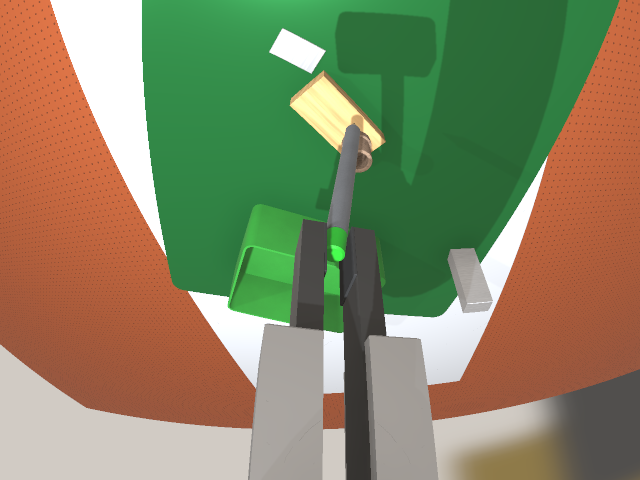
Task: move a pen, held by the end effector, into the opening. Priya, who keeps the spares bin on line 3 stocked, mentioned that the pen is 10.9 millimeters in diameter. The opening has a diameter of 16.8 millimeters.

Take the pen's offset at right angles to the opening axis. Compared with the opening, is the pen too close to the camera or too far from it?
Too close
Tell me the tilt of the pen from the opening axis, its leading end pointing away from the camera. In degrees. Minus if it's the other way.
3
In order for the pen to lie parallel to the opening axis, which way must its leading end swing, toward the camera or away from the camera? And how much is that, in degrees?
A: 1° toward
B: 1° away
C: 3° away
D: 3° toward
D
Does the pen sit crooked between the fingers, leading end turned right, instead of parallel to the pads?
yes
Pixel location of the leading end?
[354, 123]
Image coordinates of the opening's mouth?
[358, 161]
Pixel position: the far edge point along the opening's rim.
[360, 169]
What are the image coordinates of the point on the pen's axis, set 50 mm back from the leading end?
[349, 154]
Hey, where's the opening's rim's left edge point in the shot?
[349, 163]
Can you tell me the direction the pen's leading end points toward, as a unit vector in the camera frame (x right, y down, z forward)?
[0.14, -0.66, 0.74]
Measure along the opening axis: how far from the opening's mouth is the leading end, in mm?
14.1 mm
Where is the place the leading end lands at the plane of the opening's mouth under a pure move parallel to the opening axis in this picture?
[352, 115]
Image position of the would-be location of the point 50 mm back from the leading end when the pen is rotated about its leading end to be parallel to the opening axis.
[359, 157]
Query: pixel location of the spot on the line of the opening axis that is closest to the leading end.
[360, 170]
